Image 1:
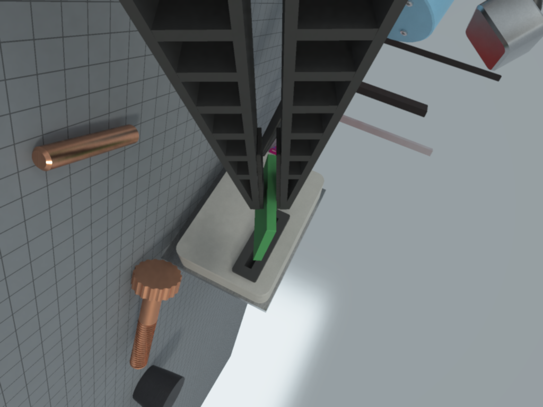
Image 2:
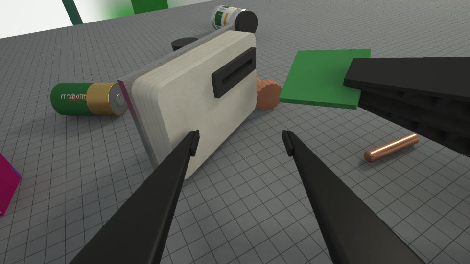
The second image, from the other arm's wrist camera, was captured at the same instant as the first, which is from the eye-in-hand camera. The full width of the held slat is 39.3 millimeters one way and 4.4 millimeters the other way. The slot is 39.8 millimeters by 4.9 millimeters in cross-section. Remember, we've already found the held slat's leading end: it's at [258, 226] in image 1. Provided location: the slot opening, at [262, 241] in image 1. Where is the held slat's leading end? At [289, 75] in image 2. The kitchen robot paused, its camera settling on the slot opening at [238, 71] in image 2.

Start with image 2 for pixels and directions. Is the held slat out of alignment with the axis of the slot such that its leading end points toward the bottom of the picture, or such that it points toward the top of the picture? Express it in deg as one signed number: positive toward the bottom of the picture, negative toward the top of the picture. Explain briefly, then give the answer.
Leading end at [289, 75]
30 mm back along its center line: [338, 77]
If it were straight, that would be at [337, 84]
The difference has a component of 7.2 px toward the top of the picture
At about 1.78 px/mm, that's 7.2 / 1.78 = 4.0 mm
Its back end leans asin(4.0 / 30) = 8° that way, so its leading end points toward the bottom of the picture
=> 8

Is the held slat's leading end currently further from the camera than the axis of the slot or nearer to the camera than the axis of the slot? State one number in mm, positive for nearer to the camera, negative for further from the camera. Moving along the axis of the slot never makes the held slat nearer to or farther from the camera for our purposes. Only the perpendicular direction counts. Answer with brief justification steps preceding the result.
Image 2: leading end at [289, 75], slot at [238, 71]
Image 1: leading end at [258, 226], slot at [262, 241]
Let g be the gap along the axis, d the offset away from image 2's camera, and s the offset downward in image 2
s ≈ -3.5 mm
In image 2 it looks 32.9 mm out along the axis: 0.87 g + 0.49 d + 0.01 s = 32.9
In image 1 it looks 8.1 mm out along the axis: 0.41 g - 0.56 d + 0.72 s = 8.1
Solving: g = 34.4 mm, d = 6.2 mm
=> -6.2

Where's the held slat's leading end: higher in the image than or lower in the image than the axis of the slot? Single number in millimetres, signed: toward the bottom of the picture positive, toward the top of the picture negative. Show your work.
Leading end at [289, 75], slot at [238, 71]
Gap along the axis ≈ 34.4 mm
Pushed straight in, it lands at [243, 67]
Its miss has a component of 5.2 px toward the top of the picture
Scale that way ≈ 1.47 px/mm
Offset = 5.2 / 1.47 = 3.5 mm
=> -3.5

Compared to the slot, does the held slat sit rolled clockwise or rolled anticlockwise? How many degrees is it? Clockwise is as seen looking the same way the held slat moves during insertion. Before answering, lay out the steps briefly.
Across its leading end, its midline runs from [279, 100] to [298, 53]
Matched to the slot, that would run from [276, 88] to [300, 64]
So it's rolled about 26° anticlockwise
=> Anticlockwise, 26 degrees
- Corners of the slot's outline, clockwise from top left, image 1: [272, 215], [278, 218], [251, 269], [244, 265]
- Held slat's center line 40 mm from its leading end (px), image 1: [270, 194]
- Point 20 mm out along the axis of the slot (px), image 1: [262, 227]
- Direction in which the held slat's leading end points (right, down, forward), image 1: [-0.17, 0.43, 0.89]
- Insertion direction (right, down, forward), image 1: [-0.04, 0.50, 0.87]
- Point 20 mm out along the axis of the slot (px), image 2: [264, 76]
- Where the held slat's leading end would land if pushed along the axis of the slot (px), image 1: [257, 250]

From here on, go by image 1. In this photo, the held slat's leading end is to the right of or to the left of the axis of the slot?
Left

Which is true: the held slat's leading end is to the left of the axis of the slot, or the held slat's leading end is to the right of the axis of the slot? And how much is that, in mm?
Left, 2.7 mm
